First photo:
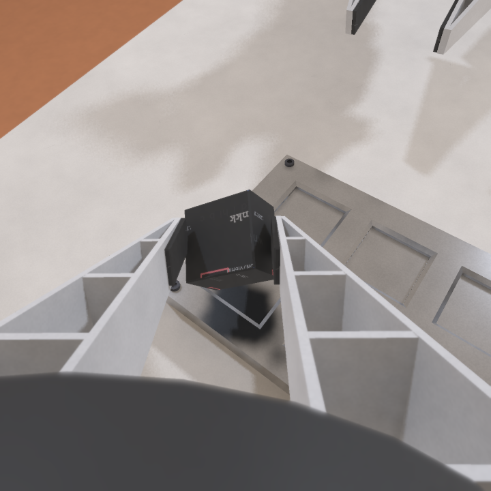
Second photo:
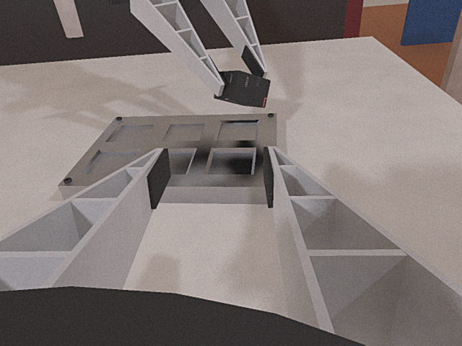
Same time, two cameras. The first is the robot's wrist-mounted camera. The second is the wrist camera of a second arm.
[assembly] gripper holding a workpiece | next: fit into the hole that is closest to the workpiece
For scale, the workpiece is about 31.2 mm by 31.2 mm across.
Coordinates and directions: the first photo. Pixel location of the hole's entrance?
(252,279)
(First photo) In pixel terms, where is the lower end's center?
(245,249)
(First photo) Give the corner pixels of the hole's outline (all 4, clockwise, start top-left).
(245,241), (297,273), (259,323), (205,286)
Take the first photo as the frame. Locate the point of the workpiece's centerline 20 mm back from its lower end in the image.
(219,238)
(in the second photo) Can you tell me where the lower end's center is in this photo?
(238,103)
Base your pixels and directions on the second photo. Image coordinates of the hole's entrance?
(237,129)
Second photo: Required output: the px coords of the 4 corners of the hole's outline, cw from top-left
(221,121), (256,120), (254,138), (216,139)
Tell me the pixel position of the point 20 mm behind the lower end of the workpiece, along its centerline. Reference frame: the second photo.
(243,78)
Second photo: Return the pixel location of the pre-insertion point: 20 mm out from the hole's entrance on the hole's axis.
(235,108)
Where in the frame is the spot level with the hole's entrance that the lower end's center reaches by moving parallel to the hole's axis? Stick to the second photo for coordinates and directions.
(240,129)
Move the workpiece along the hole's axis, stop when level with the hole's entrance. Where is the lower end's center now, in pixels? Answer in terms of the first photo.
(247,276)
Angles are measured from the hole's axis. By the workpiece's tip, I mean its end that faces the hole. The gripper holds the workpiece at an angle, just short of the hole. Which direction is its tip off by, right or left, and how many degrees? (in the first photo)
Right, 28 degrees
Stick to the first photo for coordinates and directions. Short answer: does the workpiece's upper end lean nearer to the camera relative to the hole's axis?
yes
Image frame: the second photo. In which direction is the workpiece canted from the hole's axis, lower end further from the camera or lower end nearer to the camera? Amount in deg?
nearer, 28°
